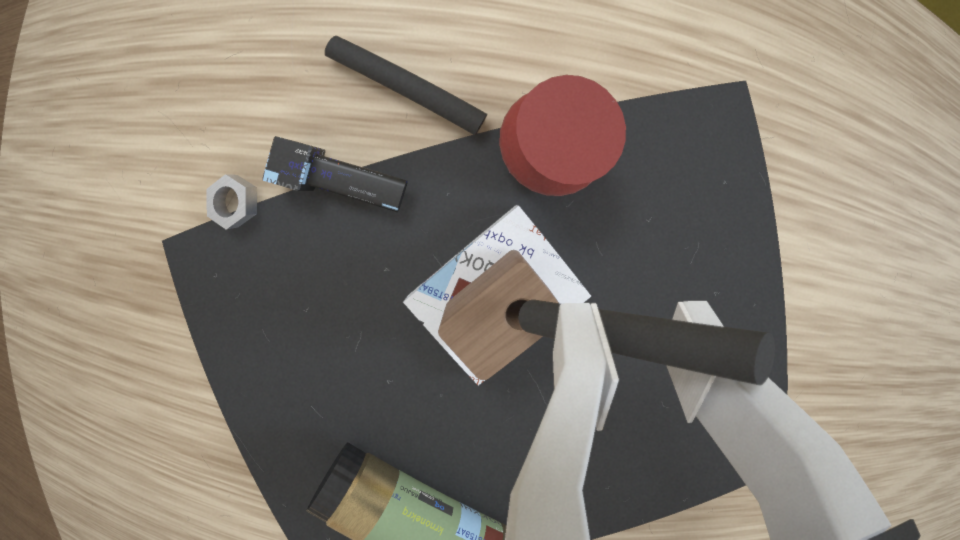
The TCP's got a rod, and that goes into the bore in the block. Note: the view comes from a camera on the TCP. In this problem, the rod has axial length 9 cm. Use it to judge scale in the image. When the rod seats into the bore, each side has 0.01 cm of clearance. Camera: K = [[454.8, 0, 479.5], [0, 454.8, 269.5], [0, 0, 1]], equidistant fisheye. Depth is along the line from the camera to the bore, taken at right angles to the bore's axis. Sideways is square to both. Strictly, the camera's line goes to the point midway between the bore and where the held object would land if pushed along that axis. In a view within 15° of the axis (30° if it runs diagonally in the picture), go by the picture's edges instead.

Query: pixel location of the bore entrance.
(521, 315)

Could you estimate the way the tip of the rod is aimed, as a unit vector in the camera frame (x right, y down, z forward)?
[-0.52, -0.04, 0.85]

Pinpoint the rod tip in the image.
(532, 316)

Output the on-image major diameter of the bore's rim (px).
32

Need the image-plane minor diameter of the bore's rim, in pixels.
31

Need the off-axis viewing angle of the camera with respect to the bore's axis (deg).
16

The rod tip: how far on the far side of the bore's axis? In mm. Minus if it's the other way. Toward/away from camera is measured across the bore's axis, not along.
-2

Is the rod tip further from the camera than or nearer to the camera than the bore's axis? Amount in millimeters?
2 mm nearer

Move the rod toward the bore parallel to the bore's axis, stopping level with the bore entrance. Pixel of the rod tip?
(528, 308)

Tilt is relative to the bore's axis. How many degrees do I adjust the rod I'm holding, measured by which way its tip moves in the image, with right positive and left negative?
32°

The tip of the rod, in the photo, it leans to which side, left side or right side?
left

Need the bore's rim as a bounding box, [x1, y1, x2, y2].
[505, 299, 537, 330]
